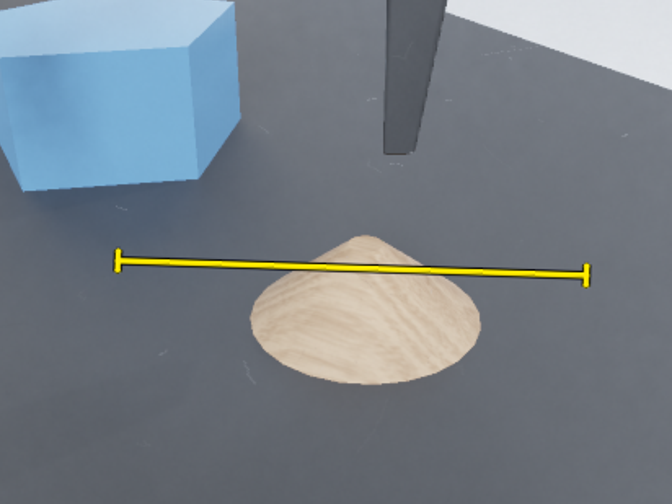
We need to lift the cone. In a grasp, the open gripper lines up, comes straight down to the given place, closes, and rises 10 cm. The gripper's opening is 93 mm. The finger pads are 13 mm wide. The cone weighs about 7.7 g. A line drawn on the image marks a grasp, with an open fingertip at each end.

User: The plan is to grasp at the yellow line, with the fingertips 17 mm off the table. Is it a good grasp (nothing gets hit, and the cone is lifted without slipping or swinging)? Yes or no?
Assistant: No
